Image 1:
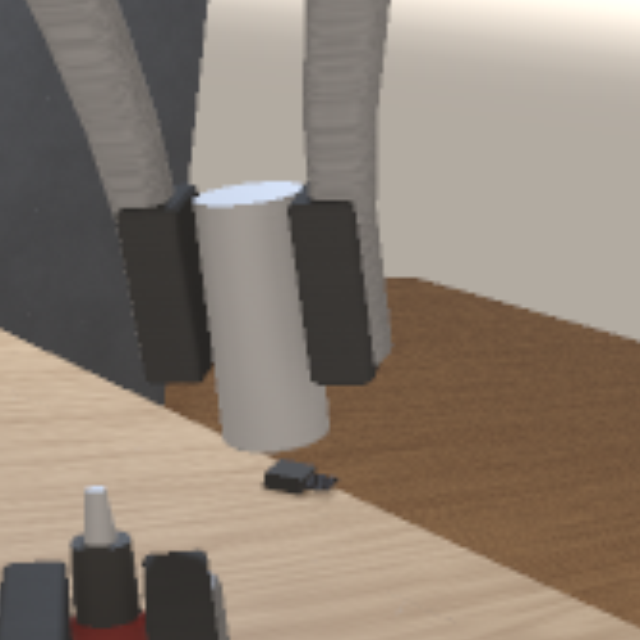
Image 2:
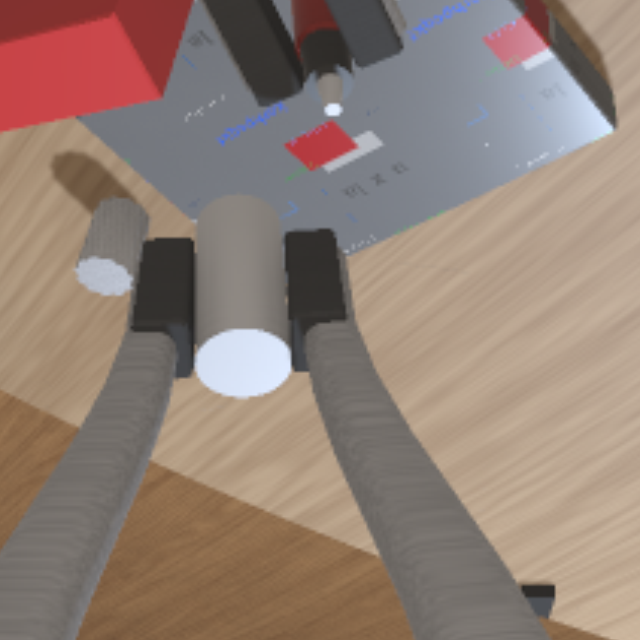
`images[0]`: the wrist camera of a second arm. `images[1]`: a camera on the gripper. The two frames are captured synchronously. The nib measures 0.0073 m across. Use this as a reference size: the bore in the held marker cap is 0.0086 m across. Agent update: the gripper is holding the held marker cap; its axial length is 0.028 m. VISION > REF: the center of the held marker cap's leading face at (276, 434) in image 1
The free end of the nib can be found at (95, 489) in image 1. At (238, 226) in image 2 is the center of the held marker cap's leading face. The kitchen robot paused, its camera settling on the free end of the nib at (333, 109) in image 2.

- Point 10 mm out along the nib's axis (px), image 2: (339, 157)
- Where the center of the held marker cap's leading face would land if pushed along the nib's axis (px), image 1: (276, 439)
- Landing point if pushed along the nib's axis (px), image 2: (238, 224)
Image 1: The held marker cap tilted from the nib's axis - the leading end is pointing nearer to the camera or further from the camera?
Further
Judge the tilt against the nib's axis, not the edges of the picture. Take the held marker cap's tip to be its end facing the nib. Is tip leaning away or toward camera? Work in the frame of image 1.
away
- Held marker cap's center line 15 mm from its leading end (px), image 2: (240, 295)
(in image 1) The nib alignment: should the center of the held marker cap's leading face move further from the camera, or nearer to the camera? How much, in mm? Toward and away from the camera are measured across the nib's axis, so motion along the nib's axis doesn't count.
13 mm nearer
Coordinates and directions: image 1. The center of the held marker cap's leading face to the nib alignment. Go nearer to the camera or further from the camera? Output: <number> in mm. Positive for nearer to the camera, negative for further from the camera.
13
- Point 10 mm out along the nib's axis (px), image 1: (86, 397)
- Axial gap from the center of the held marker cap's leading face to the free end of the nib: 1 mm
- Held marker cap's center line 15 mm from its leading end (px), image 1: (262, 307)
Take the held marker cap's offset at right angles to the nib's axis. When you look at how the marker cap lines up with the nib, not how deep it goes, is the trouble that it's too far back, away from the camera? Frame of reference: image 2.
Yes
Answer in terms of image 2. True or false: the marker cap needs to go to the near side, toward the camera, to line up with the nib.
True
